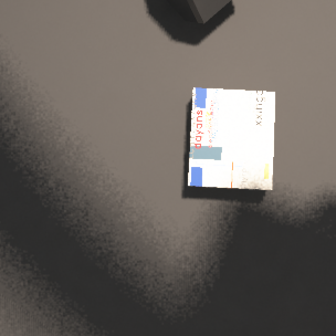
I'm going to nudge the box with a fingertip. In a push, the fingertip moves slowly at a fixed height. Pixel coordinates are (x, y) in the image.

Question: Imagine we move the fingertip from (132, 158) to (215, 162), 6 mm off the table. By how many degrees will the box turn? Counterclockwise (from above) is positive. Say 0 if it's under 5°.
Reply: 26
